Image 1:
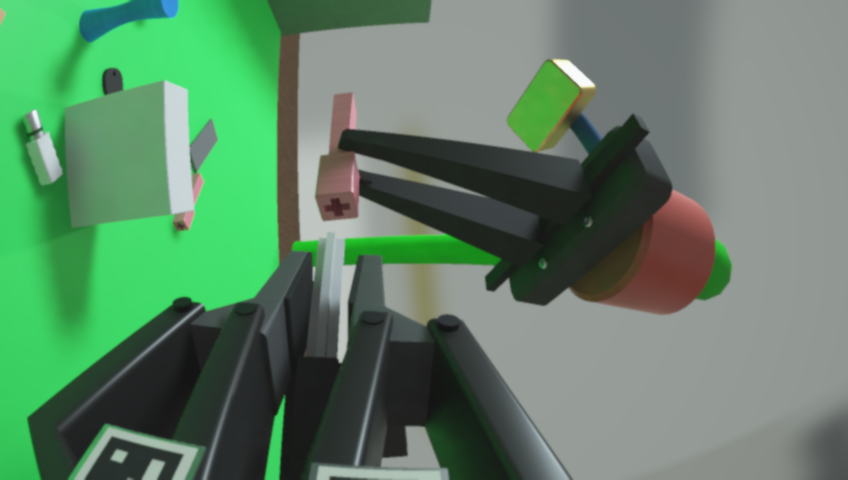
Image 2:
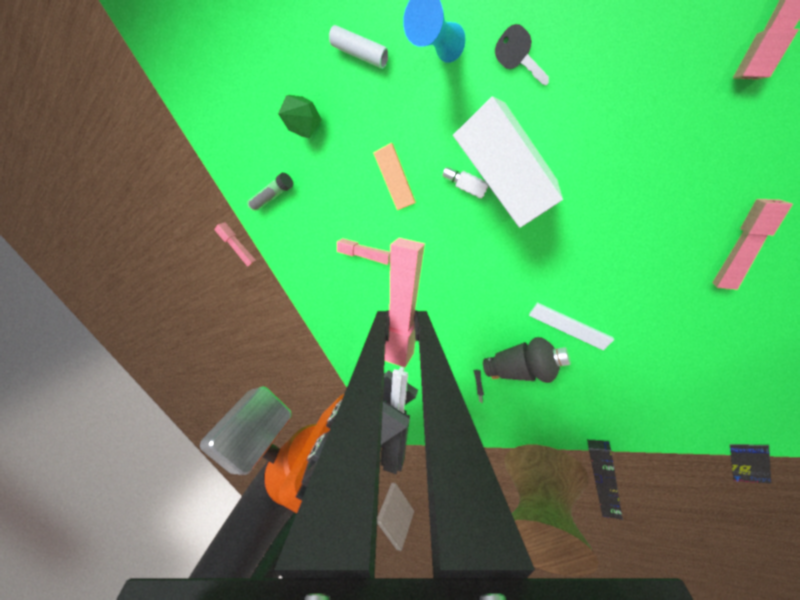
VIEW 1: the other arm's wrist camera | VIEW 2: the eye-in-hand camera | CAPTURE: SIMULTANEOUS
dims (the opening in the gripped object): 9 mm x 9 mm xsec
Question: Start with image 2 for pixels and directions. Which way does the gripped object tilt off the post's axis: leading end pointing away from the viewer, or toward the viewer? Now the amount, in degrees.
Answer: 2 deg toward

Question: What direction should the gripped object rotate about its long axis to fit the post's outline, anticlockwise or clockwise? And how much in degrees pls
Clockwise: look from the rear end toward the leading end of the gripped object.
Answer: 9 deg anticlockwise

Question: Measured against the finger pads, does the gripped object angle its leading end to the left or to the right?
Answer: Left

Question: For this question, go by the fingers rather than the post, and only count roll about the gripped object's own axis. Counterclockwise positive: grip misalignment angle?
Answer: -24°
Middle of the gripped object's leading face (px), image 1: (337, 207)
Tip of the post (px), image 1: (332, 239)
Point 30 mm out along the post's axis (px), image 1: (339, 177)
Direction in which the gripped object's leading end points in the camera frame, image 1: [0.09, 0.77, -0.63]
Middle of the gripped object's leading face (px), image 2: (398, 356)
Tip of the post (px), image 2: (400, 372)
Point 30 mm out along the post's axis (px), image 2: (404, 332)
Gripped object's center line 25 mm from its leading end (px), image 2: (401, 320)
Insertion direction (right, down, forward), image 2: [-0.06, 0.81, 0.58]
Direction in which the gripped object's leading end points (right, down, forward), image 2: [-0.06, 0.83, 0.55]
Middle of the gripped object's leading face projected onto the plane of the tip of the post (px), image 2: (397, 372)
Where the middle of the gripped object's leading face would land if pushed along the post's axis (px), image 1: (333, 236)
